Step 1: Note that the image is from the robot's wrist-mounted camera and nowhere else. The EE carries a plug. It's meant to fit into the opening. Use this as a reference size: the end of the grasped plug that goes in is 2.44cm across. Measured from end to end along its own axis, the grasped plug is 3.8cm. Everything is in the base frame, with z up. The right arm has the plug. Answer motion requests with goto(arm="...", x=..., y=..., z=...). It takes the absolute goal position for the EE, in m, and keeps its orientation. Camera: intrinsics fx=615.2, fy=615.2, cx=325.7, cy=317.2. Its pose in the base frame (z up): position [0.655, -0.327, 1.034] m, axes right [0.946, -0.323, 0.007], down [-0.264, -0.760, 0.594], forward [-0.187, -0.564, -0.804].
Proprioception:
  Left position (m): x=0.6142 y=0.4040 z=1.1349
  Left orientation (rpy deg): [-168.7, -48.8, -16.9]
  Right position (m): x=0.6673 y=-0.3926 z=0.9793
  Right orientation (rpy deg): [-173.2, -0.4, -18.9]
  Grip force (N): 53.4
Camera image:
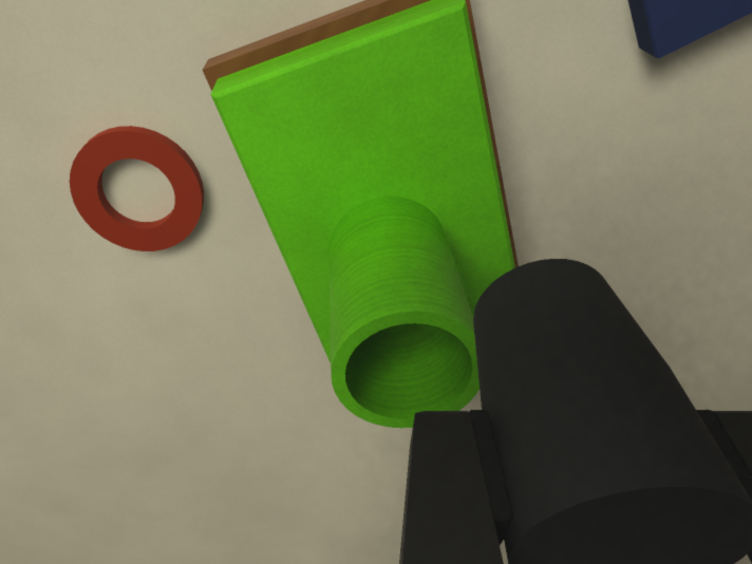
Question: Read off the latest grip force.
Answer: 53.4 N
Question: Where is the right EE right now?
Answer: x=0.6673 y=-0.3926 z=0.9793
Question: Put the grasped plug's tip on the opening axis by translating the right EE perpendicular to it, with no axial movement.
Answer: goto(arm="right", x=0.6435, y=-0.4103, z=0.9793)
